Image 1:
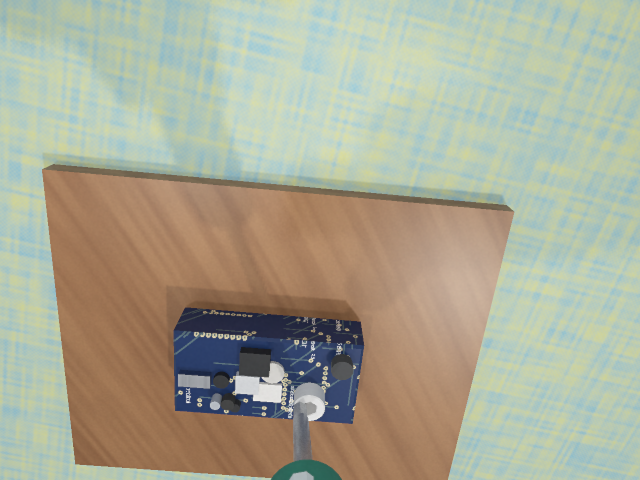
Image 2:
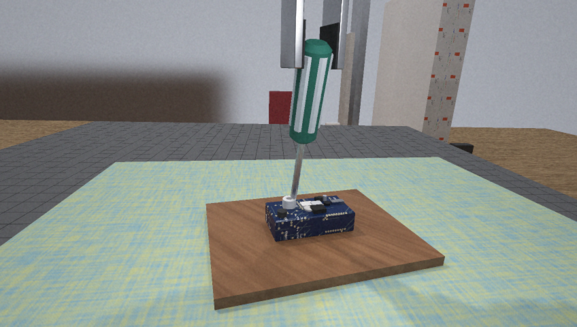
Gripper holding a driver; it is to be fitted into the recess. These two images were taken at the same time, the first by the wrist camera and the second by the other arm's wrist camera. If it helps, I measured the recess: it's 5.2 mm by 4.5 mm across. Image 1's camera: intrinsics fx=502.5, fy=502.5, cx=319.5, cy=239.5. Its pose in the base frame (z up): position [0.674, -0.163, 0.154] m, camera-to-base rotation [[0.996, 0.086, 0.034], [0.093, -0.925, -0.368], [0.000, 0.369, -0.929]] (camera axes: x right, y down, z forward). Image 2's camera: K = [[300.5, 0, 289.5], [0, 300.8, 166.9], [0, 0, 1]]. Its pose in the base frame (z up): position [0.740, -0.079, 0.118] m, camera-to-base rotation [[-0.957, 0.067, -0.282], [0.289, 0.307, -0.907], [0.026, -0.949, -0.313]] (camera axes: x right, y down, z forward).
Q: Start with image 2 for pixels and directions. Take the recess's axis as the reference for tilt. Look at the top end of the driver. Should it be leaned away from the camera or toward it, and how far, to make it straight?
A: Away from the camera, 21 degrees
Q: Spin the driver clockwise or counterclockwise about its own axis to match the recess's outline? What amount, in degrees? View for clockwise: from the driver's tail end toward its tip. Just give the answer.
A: Clockwise, 5°
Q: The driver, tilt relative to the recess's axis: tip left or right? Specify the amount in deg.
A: Left, 5°
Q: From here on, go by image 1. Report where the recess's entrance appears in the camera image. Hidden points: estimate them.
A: [309, 409]
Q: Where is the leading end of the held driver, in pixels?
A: [299, 408]
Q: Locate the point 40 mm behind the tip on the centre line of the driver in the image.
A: [303, 470]
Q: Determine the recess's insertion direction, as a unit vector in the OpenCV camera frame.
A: [0.00, -0.37, 0.93]
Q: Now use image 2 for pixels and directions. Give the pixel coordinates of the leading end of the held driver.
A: [293, 197]
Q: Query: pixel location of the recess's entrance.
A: [289, 198]
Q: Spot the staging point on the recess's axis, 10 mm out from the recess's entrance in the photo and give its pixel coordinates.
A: [289, 185]
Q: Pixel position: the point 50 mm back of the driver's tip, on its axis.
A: [302, 139]
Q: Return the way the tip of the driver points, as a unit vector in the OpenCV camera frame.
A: [-0.10, 0.77, 0.63]
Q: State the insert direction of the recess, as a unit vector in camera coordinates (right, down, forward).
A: [-0.03, 0.95, 0.31]
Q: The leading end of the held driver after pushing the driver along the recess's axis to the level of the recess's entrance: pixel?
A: [293, 198]
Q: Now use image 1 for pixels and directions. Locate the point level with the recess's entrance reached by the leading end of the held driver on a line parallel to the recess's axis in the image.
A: [300, 406]
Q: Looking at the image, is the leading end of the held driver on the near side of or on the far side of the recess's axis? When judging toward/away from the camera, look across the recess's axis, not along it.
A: Near side
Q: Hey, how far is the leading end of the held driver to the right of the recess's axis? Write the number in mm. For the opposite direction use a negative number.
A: -2.8
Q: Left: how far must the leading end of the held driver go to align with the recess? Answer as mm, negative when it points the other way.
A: -2.8
